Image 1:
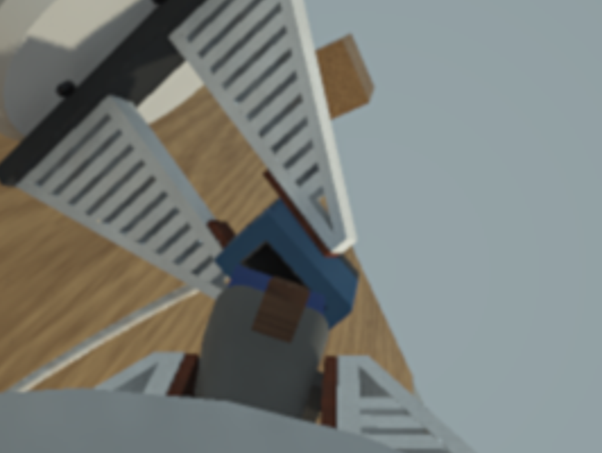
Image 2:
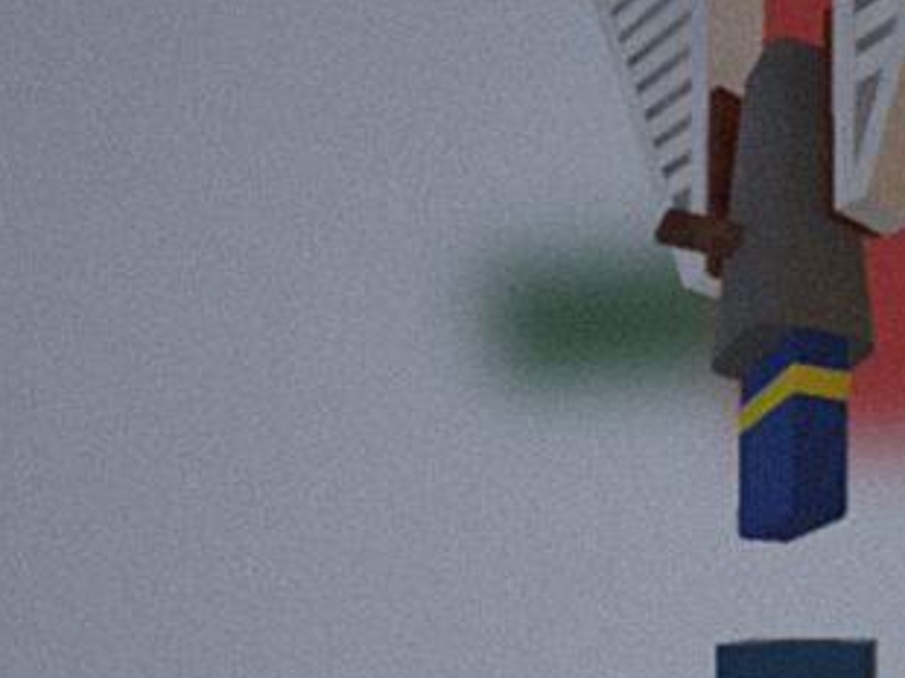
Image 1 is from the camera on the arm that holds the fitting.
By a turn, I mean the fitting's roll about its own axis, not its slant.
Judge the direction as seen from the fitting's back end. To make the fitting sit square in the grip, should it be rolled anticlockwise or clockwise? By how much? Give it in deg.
anticlockwise, 20 degrees
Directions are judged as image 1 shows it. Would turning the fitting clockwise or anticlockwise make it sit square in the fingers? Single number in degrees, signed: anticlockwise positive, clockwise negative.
20
